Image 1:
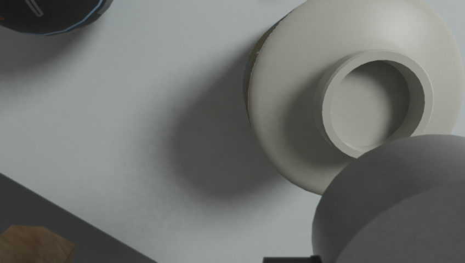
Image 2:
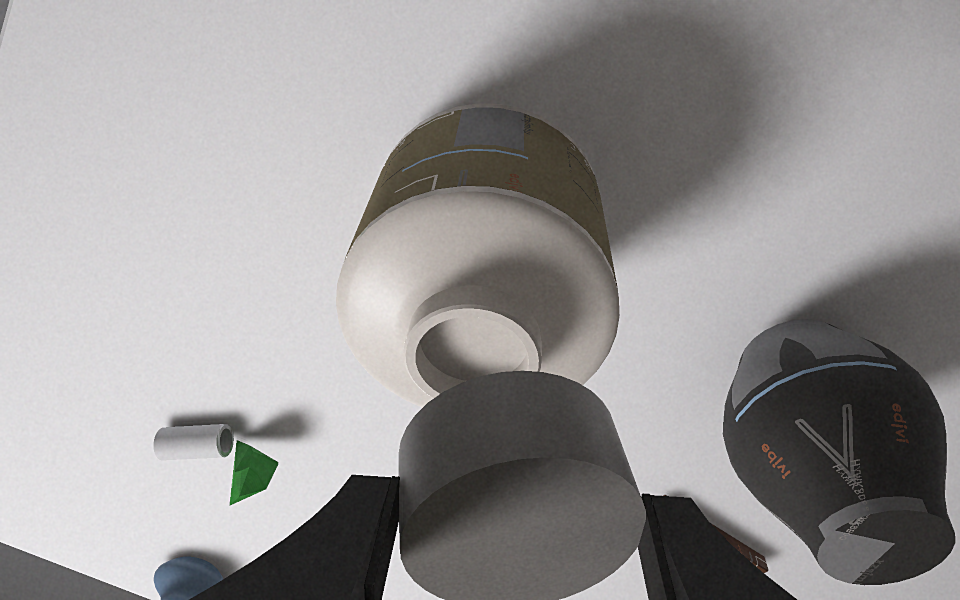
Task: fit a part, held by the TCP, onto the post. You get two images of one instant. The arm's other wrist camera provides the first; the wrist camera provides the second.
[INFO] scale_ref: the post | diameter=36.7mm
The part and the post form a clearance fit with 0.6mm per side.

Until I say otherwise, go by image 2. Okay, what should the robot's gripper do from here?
Swing the part's tail end 10° left, pivoting on its leading end. Move the part 9.4 mm left and 18.1 mm to the far side. Then push it straight on.
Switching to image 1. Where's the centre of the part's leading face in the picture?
(423, 239)
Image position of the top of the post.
(377, 108)
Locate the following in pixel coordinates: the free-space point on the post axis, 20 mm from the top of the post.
(412, 120)
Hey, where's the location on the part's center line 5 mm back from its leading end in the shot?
(435, 255)
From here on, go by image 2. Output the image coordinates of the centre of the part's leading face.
(507, 451)
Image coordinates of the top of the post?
(471, 361)
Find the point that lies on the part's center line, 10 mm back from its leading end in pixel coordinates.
(515, 493)
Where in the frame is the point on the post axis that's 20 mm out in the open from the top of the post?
(466, 417)
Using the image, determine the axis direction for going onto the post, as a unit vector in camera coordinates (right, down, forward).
[0.06, -0.59, 0.81]
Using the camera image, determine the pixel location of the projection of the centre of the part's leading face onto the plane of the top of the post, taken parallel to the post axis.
(512, 309)
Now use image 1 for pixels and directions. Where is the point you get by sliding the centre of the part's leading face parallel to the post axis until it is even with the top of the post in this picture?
(342, 161)
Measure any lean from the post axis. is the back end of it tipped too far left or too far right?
left
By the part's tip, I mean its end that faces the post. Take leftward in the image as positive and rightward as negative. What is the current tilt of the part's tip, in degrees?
-10°
